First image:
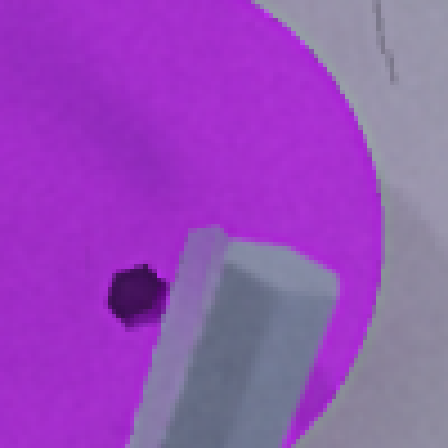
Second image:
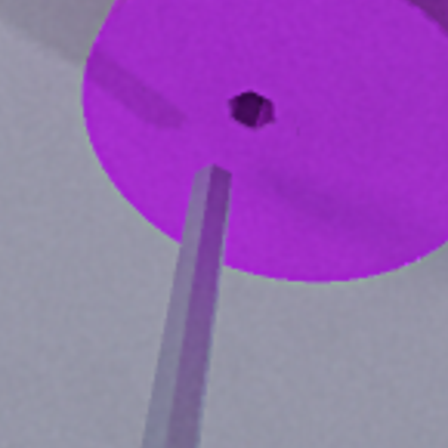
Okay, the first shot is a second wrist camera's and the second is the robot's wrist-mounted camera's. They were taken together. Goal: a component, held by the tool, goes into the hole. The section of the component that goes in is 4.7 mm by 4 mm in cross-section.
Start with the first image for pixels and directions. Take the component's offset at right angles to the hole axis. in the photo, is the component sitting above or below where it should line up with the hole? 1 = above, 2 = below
1
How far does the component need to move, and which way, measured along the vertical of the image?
4.3 mm toward the bottom
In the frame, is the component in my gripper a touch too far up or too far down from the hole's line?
up
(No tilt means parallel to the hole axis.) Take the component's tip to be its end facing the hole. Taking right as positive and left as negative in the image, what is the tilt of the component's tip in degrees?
14°
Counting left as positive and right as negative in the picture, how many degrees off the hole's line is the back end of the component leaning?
14°
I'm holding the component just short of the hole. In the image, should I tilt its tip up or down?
Down
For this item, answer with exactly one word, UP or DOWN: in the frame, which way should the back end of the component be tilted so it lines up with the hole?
UP
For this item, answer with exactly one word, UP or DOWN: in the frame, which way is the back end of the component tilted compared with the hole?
DOWN
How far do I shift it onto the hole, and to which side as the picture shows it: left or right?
5.1 mm to the left
